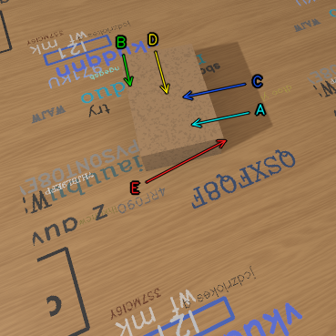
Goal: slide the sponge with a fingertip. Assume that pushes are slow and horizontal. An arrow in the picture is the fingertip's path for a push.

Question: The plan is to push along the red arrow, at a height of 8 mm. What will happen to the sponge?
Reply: It slides, and turns counterclockwise by about 15° (seen from above).
